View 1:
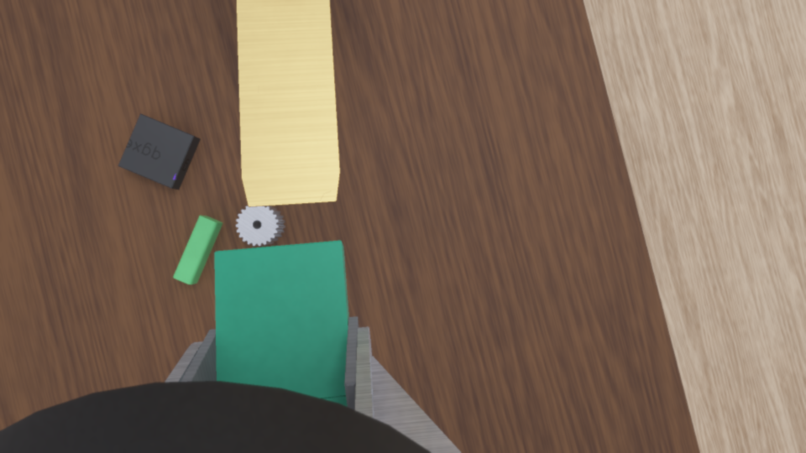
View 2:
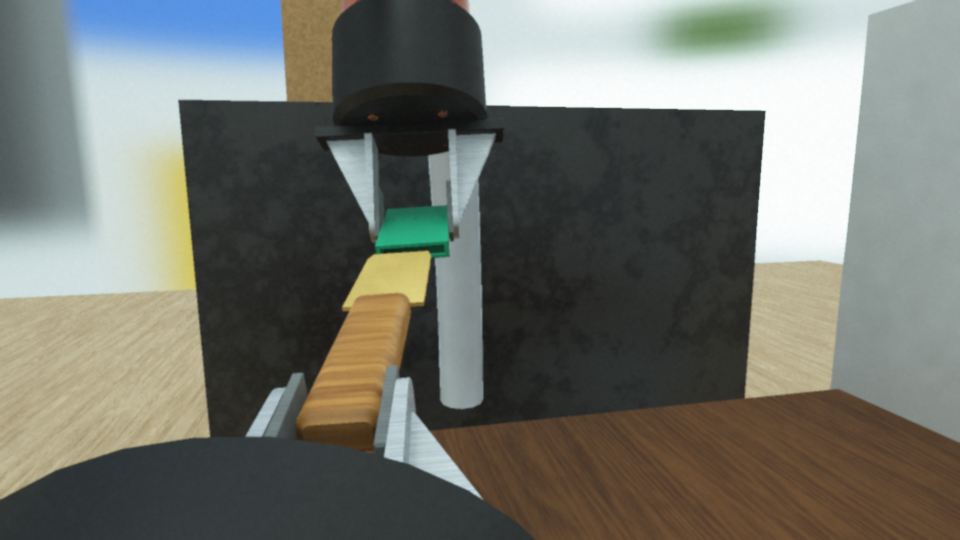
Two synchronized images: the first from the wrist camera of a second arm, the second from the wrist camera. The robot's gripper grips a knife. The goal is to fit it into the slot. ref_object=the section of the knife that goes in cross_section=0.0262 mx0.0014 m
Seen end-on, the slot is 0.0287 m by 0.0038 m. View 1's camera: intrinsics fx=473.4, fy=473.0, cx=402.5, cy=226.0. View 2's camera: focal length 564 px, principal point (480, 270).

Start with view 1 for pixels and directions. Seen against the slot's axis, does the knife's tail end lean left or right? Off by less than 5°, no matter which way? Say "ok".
ok
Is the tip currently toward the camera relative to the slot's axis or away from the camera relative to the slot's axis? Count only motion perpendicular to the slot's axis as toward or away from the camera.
Toward
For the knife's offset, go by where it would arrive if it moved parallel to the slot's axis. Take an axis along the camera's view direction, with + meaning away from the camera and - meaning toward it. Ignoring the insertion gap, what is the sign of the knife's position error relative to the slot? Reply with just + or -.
-
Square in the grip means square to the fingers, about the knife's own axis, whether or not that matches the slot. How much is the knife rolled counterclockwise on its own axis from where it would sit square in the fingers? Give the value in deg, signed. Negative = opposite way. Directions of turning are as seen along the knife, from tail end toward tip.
0
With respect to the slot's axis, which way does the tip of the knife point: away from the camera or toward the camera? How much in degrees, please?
Away, 4°
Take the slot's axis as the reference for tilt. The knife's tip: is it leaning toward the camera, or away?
away
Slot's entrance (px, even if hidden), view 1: (281, 248)
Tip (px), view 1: (292, 204)
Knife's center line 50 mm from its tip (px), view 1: (285, 32)
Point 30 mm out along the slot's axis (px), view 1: (276, 144)
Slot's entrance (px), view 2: (412, 251)
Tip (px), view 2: (401, 253)
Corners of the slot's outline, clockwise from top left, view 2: (380, 249), (444, 245), (444, 253), (381, 257)
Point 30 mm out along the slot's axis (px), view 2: (409, 276)
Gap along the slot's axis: 11 mm
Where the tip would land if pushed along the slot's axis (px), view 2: (402, 245)
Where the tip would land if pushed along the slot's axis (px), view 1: (294, 244)
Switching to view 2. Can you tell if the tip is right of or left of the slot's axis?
Left
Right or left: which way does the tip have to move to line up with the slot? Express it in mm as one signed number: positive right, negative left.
5
